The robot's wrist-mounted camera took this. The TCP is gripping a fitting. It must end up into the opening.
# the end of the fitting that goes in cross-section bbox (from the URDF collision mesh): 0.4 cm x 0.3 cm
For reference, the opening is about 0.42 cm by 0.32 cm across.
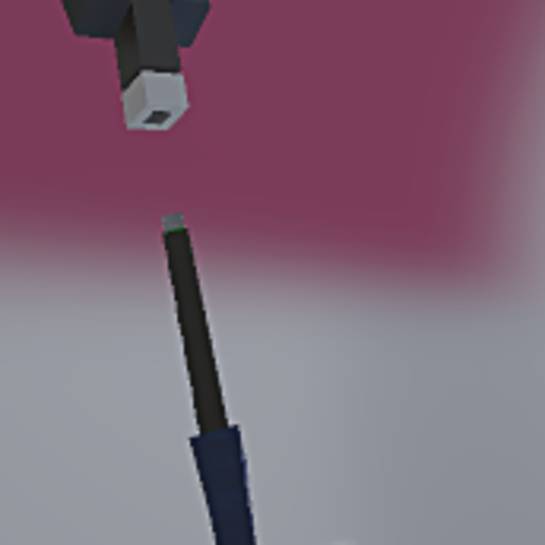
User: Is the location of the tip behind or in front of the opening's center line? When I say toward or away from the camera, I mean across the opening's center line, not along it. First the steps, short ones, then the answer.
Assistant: Tip at (173, 222), opening at (157, 117)
Gap along the axis ≈ 15.9 mm
Pushed straight in, it lands at (158, 126)
Its miss has a component of 8.7 px away from the viewer
Scale that way ≈ 2.78 px/mm
Offset = 8.7 / 2.78 = 3.1 mm
=> behind
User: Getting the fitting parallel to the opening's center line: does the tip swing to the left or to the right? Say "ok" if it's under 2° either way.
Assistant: ok
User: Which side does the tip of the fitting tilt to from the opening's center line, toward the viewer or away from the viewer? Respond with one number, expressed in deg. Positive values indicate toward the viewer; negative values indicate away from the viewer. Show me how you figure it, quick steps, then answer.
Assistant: If it were straight, the fitting would be seen about 69° from end-on
It's seen about 48° from end-on
Its back end leans 69 - 48 = 21° toward the viewer, so its tip points away from the viewer
=> -21
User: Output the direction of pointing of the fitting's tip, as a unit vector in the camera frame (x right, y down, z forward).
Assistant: [-0.27, -0.63, 0.73]
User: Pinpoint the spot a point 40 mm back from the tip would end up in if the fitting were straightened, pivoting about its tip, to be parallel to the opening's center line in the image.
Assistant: (217, 500)
